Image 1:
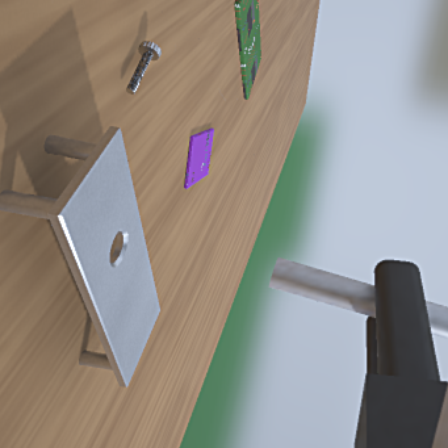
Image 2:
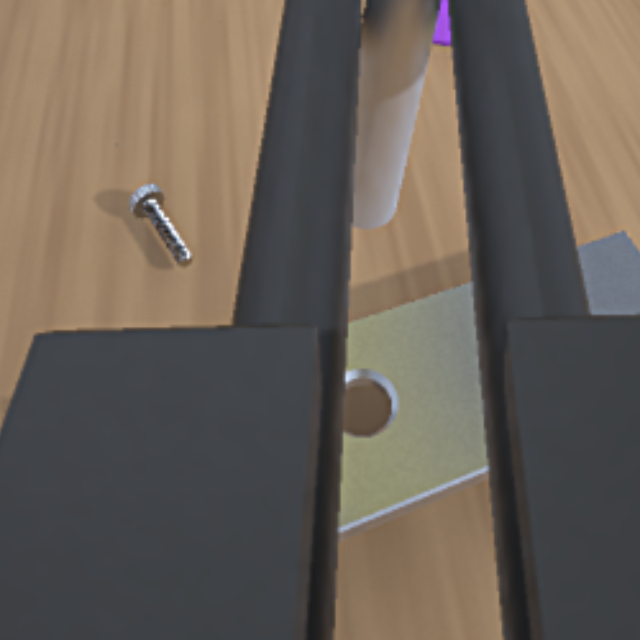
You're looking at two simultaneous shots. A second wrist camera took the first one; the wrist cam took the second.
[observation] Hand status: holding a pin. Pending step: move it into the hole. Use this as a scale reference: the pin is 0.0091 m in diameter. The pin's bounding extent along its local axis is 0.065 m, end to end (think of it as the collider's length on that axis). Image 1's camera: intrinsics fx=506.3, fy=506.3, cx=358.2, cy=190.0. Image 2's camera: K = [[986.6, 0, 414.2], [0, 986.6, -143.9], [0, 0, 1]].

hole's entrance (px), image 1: (119, 247)
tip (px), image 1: (273, 272)
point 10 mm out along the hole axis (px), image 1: (153, 254)
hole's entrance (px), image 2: (362, 402)
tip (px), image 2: (363, 201)
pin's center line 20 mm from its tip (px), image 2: (384, 96)
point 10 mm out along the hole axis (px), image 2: (364, 363)
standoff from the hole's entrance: 45.4 mm
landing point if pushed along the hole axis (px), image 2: (353, 402)
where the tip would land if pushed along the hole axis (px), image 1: (119, 243)
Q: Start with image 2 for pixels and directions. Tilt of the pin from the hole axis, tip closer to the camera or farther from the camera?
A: farther
